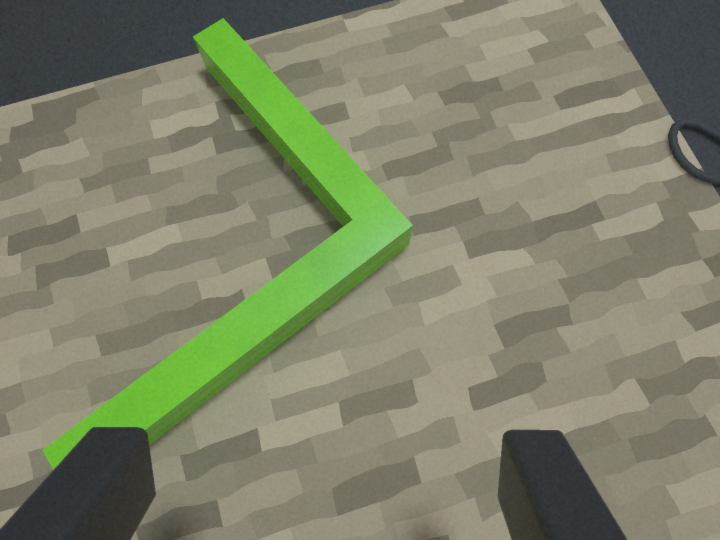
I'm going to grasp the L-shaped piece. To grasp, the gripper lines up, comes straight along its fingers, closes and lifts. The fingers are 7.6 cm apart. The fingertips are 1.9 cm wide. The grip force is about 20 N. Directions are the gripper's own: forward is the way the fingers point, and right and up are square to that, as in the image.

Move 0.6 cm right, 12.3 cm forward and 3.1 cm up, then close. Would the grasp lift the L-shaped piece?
Yes

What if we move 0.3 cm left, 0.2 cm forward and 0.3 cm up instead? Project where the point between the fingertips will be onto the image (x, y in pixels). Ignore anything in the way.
(310, 447)

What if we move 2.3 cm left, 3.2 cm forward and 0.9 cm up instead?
(248, 361)

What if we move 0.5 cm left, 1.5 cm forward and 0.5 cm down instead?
(310, 441)

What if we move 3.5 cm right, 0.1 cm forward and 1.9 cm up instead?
(491, 384)

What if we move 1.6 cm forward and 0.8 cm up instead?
(329, 394)

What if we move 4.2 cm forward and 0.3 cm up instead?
(336, 364)

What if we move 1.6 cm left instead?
(253, 463)
